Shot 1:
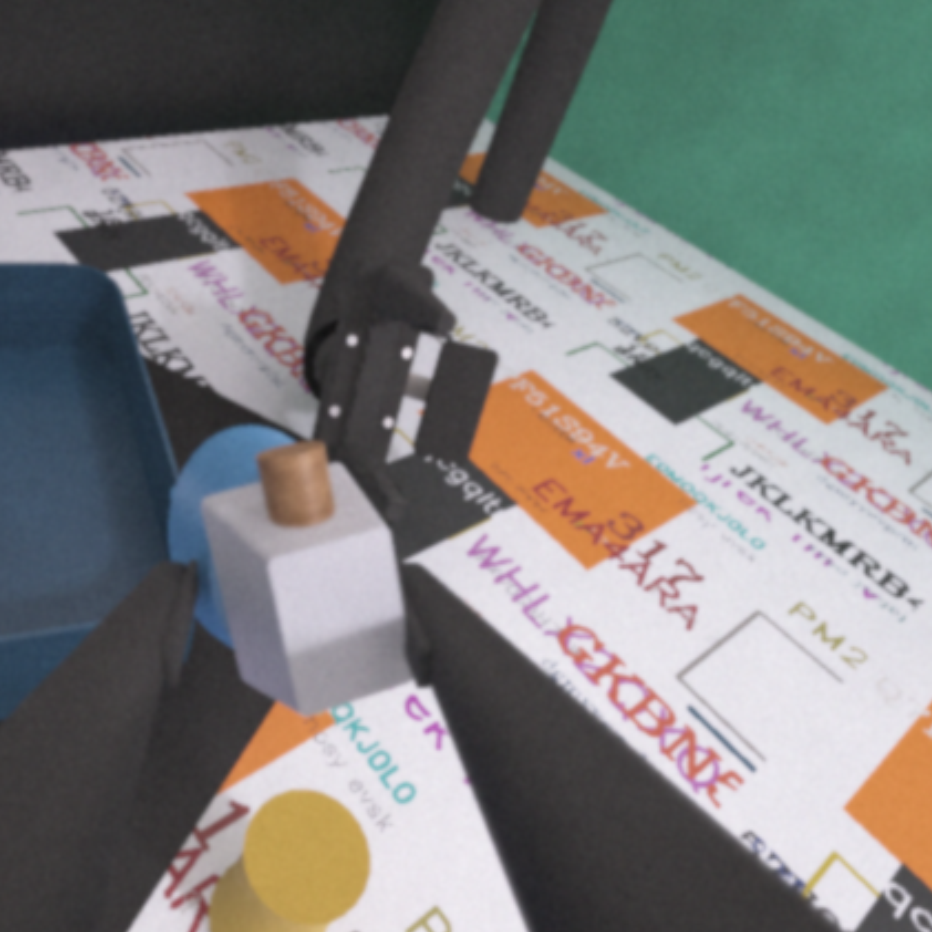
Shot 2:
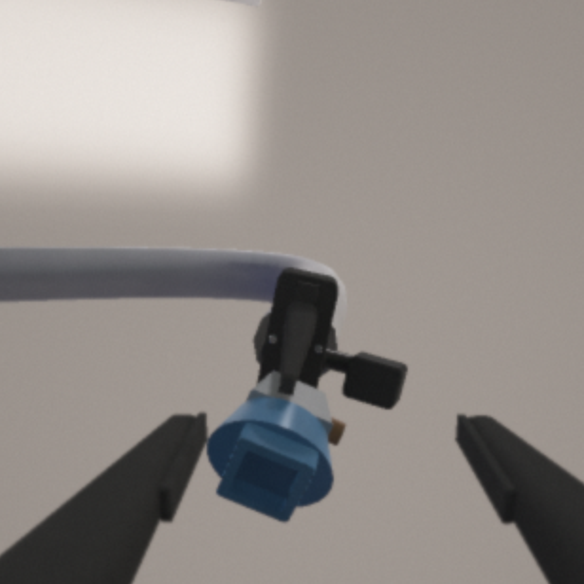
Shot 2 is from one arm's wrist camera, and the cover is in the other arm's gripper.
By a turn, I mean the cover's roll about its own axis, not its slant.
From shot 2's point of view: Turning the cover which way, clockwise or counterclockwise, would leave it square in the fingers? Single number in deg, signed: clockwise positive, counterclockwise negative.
-12
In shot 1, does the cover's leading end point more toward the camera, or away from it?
Away
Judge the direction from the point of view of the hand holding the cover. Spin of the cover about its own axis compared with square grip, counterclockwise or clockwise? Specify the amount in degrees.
Counterclockwise, 12 degrees
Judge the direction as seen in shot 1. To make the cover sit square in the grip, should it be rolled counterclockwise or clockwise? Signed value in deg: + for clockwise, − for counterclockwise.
+12
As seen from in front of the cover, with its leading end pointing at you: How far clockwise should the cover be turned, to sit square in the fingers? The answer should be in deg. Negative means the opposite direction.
-12
